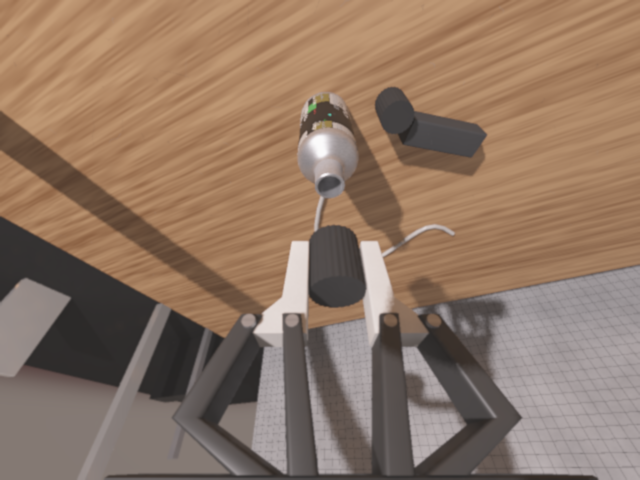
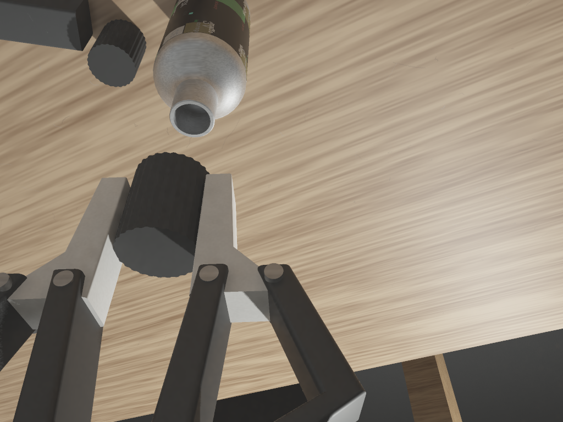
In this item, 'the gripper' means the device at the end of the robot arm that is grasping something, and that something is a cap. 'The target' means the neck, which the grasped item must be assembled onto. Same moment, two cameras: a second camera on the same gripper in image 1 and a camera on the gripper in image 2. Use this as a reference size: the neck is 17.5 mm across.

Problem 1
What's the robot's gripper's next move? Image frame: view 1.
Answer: Move the cap 4.4 mm towards the camera. Then guide it straight on.
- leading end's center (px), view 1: (333, 242)
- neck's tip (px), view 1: (329, 186)
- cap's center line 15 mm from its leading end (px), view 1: (335, 266)
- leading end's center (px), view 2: (174, 180)
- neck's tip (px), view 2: (191, 119)
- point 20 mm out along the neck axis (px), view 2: (185, 152)
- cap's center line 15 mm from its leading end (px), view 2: (166, 216)
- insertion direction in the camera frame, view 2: [-0.02, -0.73, 0.69]
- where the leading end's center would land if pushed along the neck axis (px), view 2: (189, 110)
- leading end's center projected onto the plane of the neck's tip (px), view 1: (329, 193)
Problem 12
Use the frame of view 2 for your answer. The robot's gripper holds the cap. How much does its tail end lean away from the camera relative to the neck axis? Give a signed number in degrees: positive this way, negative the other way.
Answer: +2
